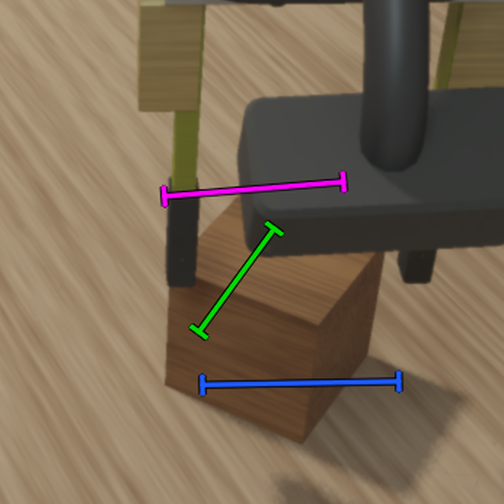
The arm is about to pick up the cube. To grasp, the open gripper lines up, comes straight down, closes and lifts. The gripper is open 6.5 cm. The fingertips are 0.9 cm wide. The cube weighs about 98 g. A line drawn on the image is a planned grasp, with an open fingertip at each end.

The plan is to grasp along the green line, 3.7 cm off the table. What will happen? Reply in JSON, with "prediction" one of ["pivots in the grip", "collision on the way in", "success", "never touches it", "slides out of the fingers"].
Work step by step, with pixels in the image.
Open fingertips: (198, 331) and (274, 228)
Way in: clear.
The fingers overlap it by 1.8 cm from their tips.
Width at the pads: 5.5 cm
Once gripped, the pads press on it about 5° from head-on.
Weight: about 98 g
Center of mass: (273, 312), 1.5 cm horizontally from the middle of where it's gripped
The pads can hold that.
Answer: {"prediction": "success"}
